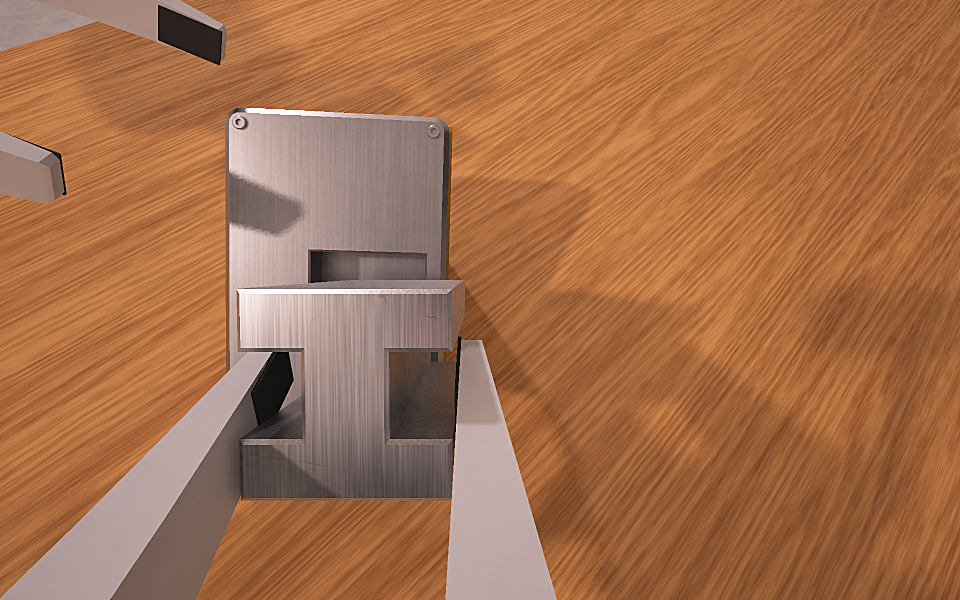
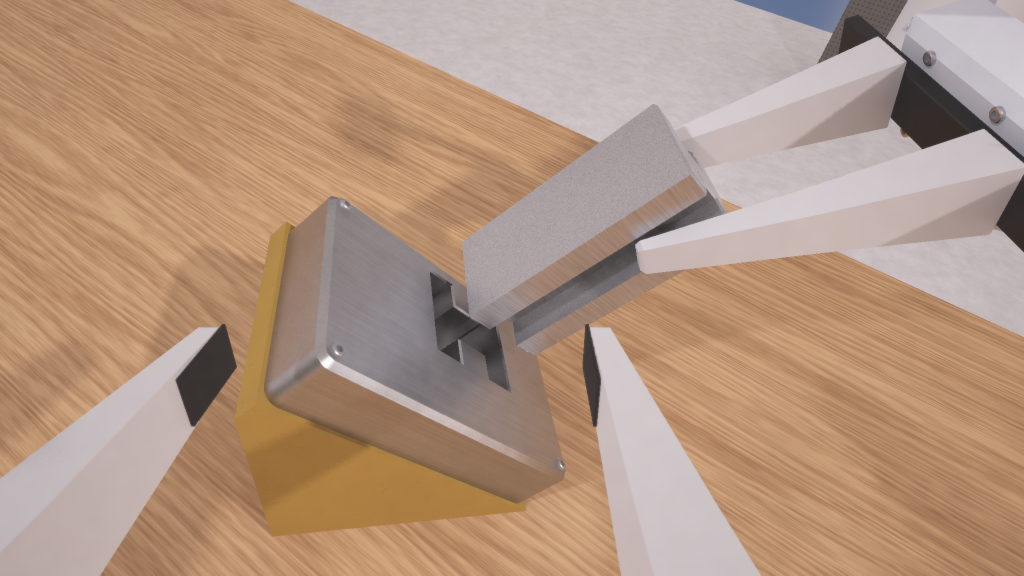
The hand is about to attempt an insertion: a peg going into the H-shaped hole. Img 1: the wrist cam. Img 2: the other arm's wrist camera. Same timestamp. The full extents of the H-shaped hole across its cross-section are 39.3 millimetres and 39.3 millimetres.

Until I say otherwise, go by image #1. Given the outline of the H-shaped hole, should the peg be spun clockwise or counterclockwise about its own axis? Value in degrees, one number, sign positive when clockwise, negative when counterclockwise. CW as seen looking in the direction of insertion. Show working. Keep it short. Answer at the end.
Across its leading end, its midline runs from [407, 282] to [407, 392]
Matched to the H-shaped hole, that would run from [408, 282] to [406, 392]
So it's rolled about 2° counterclockwise
Answer: 2

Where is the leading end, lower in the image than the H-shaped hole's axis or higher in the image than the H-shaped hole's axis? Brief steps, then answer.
Leading end at [407, 337], H-shaped hole at [367, 309]
Gap along the axis ≈ 9.6 mm
Pushed straight in, it lands at [408, 333]
Its miss has a component of 24.3 px down in the image
Scale that way ≈ 2.84 px/mm
Offset = 24.3 / 2.84 = 8.6 mm
Answer: Lower

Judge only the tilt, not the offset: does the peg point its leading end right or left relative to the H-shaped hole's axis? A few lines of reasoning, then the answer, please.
Leading end at [407, 337]
50 mm back along its center line: [382, 360]
If it were straight, that would be at [397, 367]
The difference has a component of 15.2 px left
At about 4.03 px/mm, that's 15.2 / 4.03 = 3.8 mm
Its rear end leans asin(3.8 / 50) = 4° that way, so its leading end points right
Answer: Right

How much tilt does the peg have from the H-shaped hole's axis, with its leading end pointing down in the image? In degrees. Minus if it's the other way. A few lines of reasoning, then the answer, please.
Leading end at [407, 337]
50 mm back along its center line: [382, 360]
If it were straight, that would be at [397, 367]
The difference has a component of 6.5 px up in the image
At about 3.95 px/mm, that's 6.5 / 3.95 = 1.6 mm
Its rear end leans asin(1.6 / 50) = 2° that way, so its leading end points down in the image
Answer: 2

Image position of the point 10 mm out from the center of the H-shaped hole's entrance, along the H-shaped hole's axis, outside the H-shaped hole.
[363, 312]

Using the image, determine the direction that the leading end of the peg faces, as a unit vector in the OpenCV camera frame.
[0.00, -0.05, 1.00]

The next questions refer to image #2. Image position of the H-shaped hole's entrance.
[470, 330]

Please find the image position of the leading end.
[496, 300]

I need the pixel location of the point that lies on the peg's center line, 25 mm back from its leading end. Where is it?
[545, 268]

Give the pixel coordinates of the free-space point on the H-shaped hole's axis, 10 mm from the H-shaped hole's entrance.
[489, 316]

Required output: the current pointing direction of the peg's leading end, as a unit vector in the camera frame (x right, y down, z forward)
[-0.76, 0.49, 0.42]

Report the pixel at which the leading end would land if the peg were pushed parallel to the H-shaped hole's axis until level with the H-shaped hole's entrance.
[478, 312]

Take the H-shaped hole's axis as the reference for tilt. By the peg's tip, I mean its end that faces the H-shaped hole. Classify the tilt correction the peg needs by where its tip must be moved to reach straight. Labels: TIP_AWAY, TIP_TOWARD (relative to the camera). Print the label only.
TIP_TOWARD

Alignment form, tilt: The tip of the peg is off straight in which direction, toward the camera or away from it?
The tip is off straight by 4° away from the camera.
